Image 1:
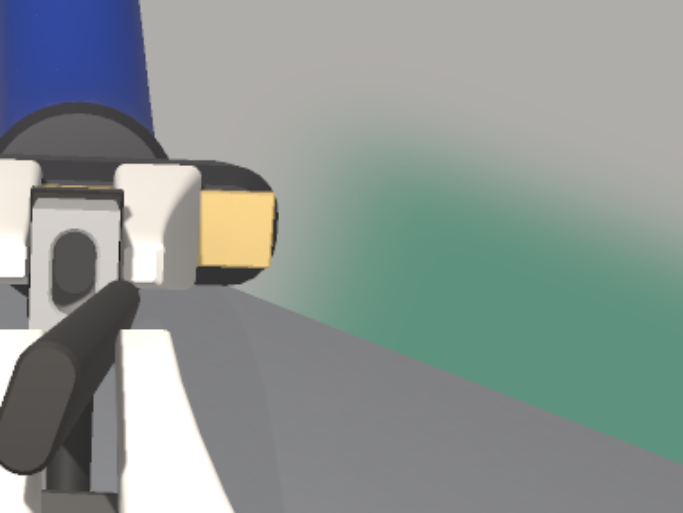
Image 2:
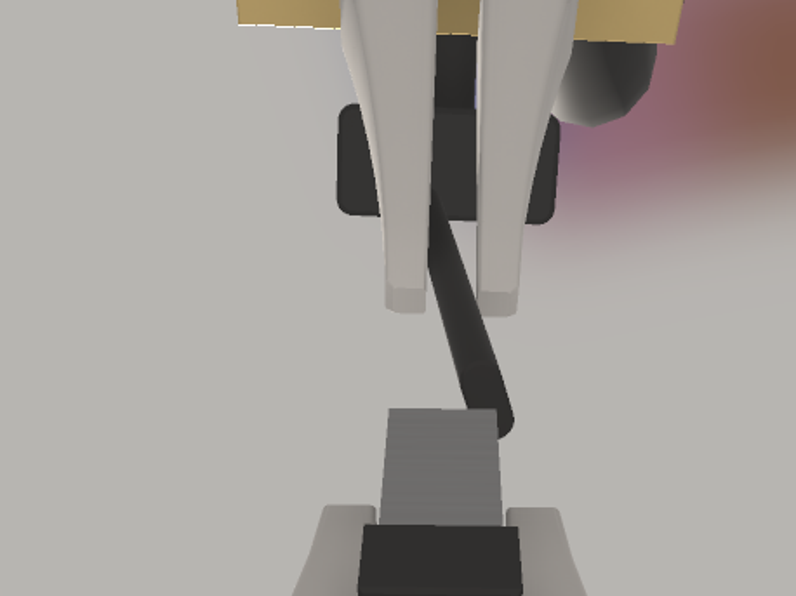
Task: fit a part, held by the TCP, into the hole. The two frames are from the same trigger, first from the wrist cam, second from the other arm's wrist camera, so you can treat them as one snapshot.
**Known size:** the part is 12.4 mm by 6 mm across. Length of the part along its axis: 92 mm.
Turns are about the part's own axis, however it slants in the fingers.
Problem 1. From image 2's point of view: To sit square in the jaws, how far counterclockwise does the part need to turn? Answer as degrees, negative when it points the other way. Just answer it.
-20
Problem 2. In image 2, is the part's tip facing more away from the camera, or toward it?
Toward
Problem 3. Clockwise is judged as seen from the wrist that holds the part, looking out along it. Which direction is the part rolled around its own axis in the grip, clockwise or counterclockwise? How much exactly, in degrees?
Clockwise, 20°
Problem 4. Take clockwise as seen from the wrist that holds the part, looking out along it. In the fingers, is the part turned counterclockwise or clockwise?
Clockwise
